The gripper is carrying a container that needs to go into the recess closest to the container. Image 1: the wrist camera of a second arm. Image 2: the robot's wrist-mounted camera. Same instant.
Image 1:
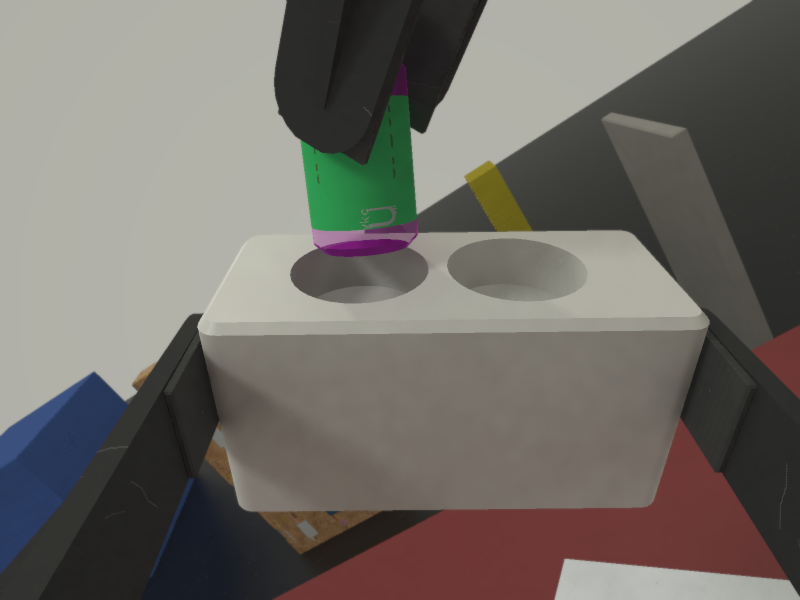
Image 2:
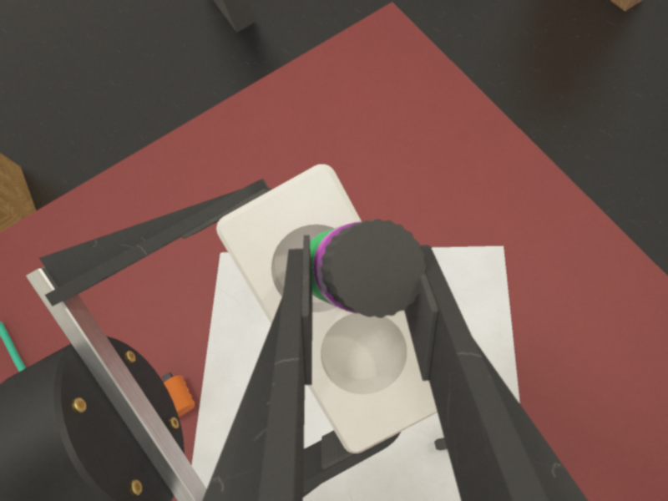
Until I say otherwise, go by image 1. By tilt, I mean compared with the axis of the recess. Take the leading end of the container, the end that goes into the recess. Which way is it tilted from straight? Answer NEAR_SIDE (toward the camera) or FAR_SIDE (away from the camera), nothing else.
NEAR_SIDE

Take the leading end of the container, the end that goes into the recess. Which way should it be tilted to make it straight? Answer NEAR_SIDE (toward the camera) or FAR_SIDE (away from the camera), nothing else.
FAR_SIDE

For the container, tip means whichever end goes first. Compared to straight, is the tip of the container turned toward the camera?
Yes

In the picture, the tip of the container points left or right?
right

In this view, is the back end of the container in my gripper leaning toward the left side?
Yes

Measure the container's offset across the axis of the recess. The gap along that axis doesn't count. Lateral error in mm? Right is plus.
1.8 mm

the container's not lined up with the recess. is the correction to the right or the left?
to the left

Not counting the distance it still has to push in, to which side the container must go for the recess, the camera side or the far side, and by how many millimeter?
To the camera side, 5.2 mm.

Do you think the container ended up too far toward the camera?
No

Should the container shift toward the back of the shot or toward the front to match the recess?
Toward the front
